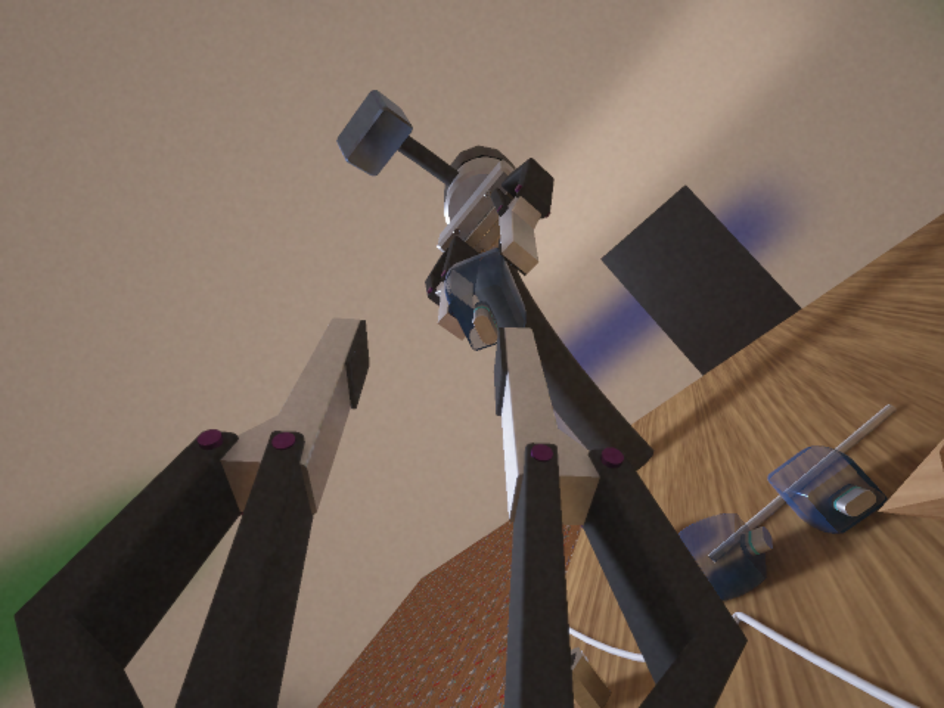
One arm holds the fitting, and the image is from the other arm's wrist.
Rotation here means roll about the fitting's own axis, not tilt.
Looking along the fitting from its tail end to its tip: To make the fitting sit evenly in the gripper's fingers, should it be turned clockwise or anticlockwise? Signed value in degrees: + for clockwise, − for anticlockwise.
26

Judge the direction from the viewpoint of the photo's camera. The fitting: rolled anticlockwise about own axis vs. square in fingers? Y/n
No

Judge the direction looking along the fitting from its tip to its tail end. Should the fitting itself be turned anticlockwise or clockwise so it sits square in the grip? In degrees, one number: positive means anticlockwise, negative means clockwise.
26
